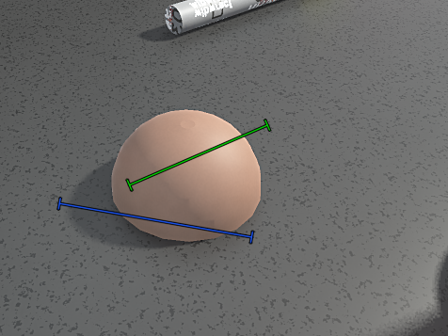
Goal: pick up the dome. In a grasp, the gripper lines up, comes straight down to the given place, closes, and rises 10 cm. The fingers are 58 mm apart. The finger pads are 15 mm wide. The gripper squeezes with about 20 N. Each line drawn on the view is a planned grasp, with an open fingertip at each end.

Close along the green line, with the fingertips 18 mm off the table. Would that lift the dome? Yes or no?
No
